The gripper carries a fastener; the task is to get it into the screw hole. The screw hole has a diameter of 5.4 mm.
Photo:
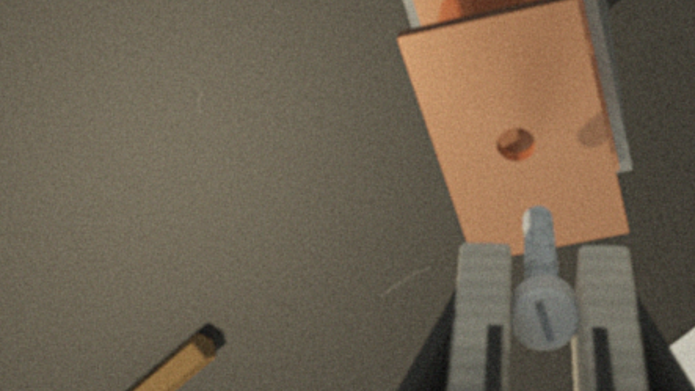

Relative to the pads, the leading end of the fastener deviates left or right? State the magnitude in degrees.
left, 1°

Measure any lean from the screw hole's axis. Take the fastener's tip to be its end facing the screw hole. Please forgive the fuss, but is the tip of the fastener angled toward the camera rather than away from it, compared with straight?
No

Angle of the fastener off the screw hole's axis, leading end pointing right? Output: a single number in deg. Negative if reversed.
-1

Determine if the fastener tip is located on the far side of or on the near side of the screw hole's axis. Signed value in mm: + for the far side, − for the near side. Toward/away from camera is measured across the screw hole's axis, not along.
4

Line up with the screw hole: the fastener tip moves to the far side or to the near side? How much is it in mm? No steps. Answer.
near side, 4 mm
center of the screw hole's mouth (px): [516, 144]
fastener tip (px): [538, 218]
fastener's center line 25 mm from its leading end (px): [544, 310]
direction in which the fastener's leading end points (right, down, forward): [-0.03, -0.42, 0.91]
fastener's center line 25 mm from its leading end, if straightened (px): [541, 348]
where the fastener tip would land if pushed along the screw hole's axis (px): [536, 167]
